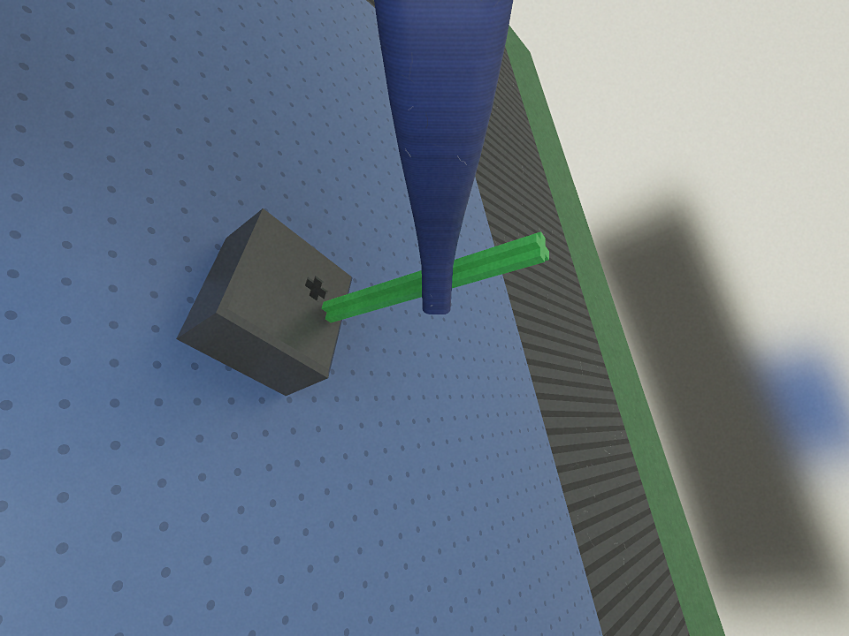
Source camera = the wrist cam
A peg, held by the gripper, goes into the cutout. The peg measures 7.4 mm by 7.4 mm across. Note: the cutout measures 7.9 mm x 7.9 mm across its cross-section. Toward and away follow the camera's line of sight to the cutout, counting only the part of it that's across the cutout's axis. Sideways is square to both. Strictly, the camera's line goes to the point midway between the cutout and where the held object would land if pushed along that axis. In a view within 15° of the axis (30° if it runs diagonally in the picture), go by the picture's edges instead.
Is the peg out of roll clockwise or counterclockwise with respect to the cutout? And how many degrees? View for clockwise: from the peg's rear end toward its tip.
Counterclockwise, 4°

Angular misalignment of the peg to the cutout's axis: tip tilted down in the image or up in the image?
Up

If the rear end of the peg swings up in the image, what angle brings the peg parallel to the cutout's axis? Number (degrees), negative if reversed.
+8
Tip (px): [330, 311]
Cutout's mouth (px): [316, 288]
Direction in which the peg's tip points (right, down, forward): [-0.81, 0.20, 0.55]
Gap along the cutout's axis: 0.002 m
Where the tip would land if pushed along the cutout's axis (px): [325, 313]
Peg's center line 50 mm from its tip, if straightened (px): [454, 244]
